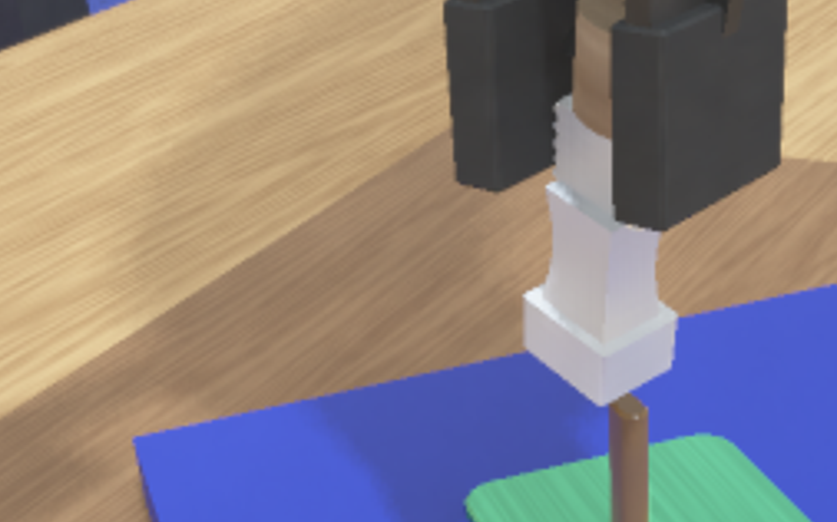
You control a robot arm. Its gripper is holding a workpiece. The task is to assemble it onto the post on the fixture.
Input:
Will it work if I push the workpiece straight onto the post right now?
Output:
No. Swing the workpiece's tail end 4.0° left and 14.3° farther from the camera, pivoting on its bottom. Roll it 19.2° clockwise, as seen from its tail end. Move the workpiece 4 mm right and 2 mm farther from the camera. Then slide it straight on.

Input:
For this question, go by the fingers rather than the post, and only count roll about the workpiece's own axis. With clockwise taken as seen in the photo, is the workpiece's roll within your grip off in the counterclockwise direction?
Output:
No

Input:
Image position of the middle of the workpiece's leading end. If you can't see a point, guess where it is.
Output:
(596, 356)

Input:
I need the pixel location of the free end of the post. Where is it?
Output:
(628, 403)

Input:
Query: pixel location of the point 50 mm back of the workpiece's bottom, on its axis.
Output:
(618, 38)

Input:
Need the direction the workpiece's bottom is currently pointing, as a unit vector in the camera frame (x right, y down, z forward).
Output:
[0.07, 0.65, 0.76]

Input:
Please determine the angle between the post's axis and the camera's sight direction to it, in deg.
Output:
61.8°

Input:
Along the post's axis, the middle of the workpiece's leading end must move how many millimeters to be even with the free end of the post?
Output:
9 mm

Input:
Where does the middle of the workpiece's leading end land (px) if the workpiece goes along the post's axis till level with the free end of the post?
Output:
(598, 410)

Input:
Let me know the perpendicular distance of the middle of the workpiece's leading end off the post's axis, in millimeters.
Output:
5 mm

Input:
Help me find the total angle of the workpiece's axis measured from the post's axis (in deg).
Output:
14.9°
